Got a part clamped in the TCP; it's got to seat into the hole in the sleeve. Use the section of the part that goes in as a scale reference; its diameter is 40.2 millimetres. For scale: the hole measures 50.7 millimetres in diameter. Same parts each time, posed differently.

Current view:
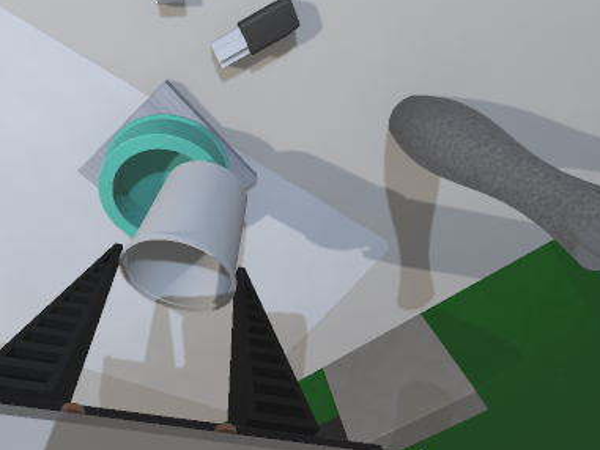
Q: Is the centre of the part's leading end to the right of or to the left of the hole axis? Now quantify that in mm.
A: 20.5 mm right
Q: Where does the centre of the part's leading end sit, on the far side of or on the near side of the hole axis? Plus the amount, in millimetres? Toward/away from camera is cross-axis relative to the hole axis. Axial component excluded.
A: 8.7 mm to the near side
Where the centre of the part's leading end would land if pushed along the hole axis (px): (206, 187)
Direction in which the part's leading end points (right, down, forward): [0.17, -0.71, 0.68]
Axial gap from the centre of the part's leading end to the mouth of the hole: 7.5 mm

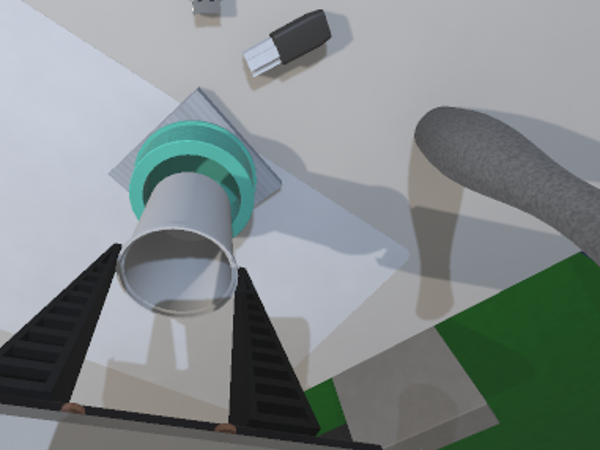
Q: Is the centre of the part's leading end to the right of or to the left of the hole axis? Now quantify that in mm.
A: 0.0 mm
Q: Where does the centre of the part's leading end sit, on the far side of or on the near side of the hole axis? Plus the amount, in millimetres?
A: 0.0 mm
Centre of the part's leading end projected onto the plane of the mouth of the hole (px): (191, 200)
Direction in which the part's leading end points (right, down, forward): [0.00, -0.57, 0.82]
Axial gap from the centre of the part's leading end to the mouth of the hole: 8.4 mm

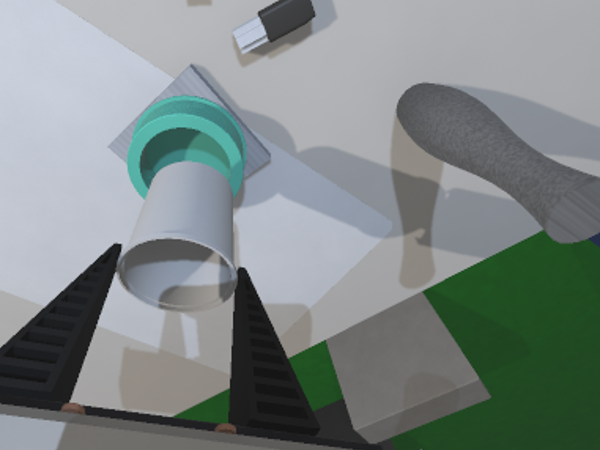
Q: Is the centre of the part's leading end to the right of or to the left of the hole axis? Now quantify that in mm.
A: 5.9 mm right
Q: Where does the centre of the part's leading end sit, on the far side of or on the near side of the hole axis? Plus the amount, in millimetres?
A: 4.9 mm to the near side
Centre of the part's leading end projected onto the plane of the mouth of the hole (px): (197, 165)
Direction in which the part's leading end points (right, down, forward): [0.03, -0.70, 0.71]
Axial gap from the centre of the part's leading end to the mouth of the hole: 31.1 mm

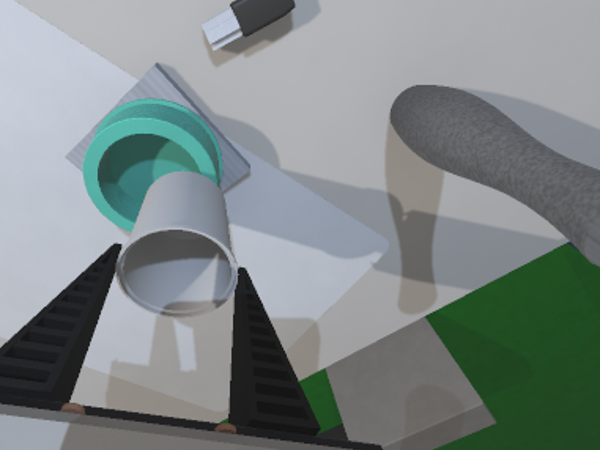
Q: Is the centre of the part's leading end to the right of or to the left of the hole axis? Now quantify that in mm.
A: 19.3 mm right
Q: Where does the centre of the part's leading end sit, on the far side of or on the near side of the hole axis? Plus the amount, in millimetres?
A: 5.8 mm to the far side
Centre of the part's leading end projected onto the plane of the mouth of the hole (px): (186, 205)
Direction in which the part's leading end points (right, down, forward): [-0.05, -0.58, 0.81]
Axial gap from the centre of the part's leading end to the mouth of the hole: 2.4 mm

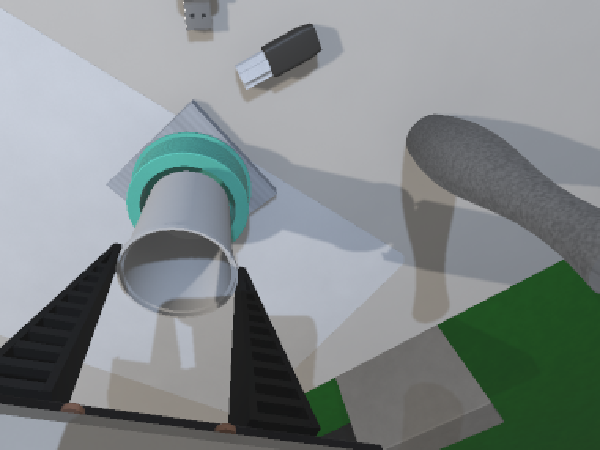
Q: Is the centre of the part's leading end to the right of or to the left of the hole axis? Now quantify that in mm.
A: 0.4 mm right
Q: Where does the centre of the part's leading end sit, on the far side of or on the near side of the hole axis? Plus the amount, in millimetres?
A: 7.7 mm to the near side
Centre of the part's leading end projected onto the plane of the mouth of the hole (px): (191, 197)
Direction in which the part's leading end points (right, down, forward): [-0.01, -0.58, 0.81]
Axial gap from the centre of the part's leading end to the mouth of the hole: 9.5 mm

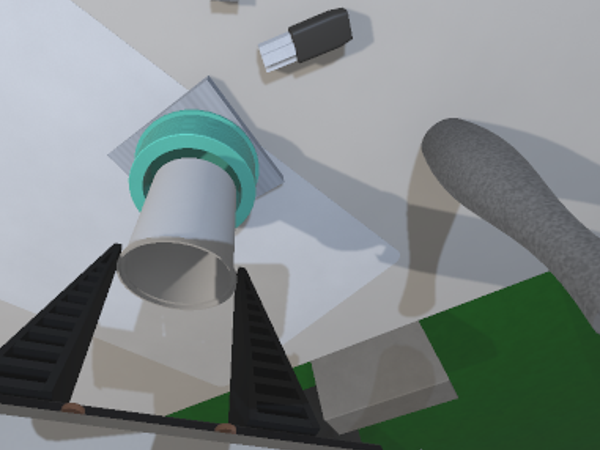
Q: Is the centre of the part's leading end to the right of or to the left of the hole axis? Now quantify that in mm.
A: 1.1 mm right
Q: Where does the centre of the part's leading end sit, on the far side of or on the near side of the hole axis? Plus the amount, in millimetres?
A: 7.1 mm to the near side
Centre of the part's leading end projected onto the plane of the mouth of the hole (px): (196, 181)
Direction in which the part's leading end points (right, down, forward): [0.07, -0.75, 0.66]
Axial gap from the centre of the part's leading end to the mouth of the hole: 8.6 mm
